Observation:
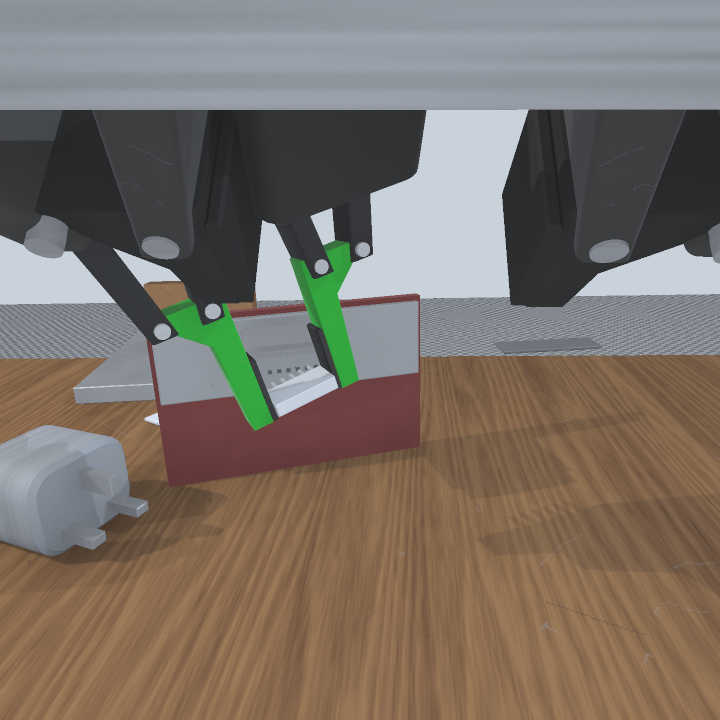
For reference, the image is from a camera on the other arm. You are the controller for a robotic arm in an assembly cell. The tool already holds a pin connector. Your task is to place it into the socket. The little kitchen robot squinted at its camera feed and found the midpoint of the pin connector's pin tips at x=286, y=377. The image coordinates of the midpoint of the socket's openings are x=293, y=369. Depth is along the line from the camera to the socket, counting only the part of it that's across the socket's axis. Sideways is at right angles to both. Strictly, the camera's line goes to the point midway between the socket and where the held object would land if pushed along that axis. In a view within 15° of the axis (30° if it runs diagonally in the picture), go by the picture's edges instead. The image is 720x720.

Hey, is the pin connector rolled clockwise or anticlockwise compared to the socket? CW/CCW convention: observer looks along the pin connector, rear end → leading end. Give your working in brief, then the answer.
Across its leading end, its midline runs from x=262, y=388 to x=309, y=366
Matched to the socket, that would run from x=260, y=382 to x=310, y=372
So it's rolled about 15° anticlockwise
Answer: anticlockwise
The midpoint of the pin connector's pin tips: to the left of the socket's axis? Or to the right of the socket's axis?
left
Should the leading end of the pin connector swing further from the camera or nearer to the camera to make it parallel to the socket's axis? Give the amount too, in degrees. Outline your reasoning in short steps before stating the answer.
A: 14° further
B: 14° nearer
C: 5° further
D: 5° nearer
Leading end at x=286, y=377
20 mm back along its center line: x=306, y=396
If it were straight, that would be at x=295, y=397
The difference has a component of 4.8 px further from the camera
At about 2.83 px/mm, that's 4.8 / 2.83 = 1.7 mm
Its rear end leans asin(1.7 / 20) = 5° that way, so its leading end points nearer to the camera
Answer: C
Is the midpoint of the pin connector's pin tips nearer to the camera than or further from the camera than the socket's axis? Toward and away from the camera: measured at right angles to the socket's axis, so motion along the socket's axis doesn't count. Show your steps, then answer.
Leading end at x=286, y=377, socket at x=293, y=369
Gap along the axis ≈ 12.0 mm
Pushed straight in, it lands at x=281, y=367
Its miss has a component of 7.8 px nearer to the camera
Scale that way ≈ 2.5 px/mm
Offset = 7.8 / 2.5 = 3.1 mm
Answer: nearer
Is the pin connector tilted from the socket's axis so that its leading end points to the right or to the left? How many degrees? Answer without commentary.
left, 10°
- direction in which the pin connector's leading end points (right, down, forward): [-0.45, -0.28, 0.85]
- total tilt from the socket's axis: 11°
